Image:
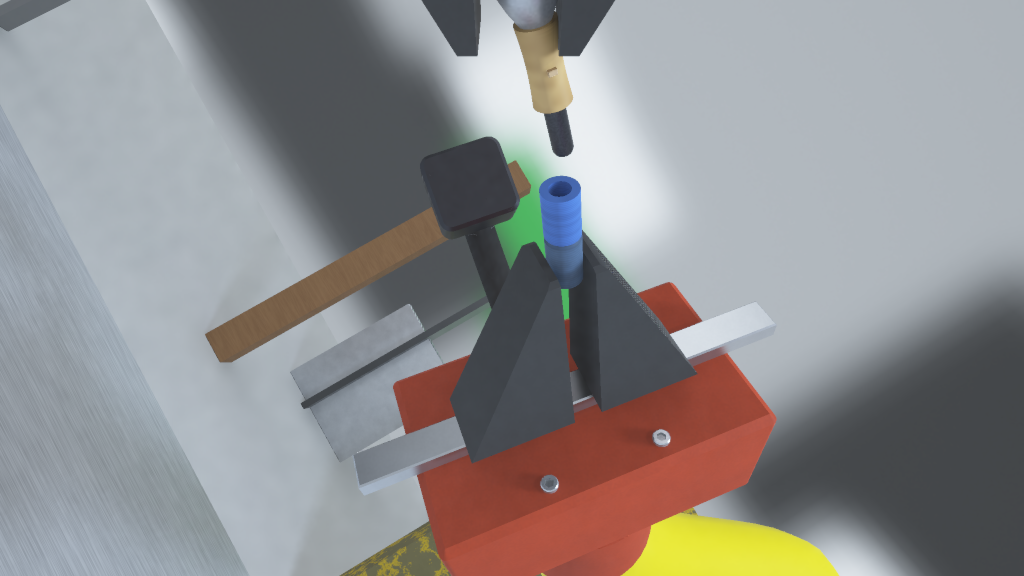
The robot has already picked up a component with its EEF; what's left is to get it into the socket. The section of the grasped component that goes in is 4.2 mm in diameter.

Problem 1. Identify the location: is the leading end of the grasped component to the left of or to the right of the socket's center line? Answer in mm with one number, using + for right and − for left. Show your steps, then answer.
Tip at (563, 151), socket at (559, 188)
Gap along the axis ≈ 7.2 mm
Pushed straight in, it lands at (565, 181)
Its miss has a component of 6.1 px right
Scale that way ≈ 5.03 px/mm
Offset = 6.1 / 5.03 = 1.2 mm
Final answer: 1.2

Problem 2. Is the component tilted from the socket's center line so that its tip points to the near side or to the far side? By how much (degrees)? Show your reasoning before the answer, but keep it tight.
Tip at (563, 151)
20 mm back along its center line: (542, 53)
If it were straight, that would be at (558, 51)
The difference has a component of 0.4 px to the far side
At about 2.97 px/mm, that's 0.4 / 2.97 = 0.1 mm
Its back end leans asin(0.1 / 20) = 0° that way
Final answer: 0 degrees

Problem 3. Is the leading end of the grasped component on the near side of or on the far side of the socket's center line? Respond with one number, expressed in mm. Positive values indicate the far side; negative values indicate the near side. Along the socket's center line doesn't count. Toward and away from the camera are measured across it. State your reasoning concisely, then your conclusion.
Tip at (563, 151), socket at (559, 188)
Gap along the axis ≈ 7.2 mm
Pushed straight in, it lands at (565, 181)
Its miss has a component of 6.7 px to the far side
Scale that way ≈ 3.21 px/mm
Offset = 6.7 / 3.21 = 2.1 mm
Final answer: 2.1

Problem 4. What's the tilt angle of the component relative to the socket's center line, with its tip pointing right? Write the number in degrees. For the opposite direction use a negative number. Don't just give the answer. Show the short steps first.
Tip at (563, 151)
20 mm back along its center line: (542, 53)
If it were straight, that would be at (558, 51)
The difference has a component of 16.2 px left
At about 6.04 px/mm, that's 16.2 / 6.04 = 2.7 mm
Its back end leans asin(2.7 / 20) = 8° that way, so its tip points right
Final answer: 8
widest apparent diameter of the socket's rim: 24 px
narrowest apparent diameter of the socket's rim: 15 px
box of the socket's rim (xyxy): [547, 181, 571, 196]
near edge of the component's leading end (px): (564, 156)
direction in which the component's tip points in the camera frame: [0.24, 0.64, 0.73]
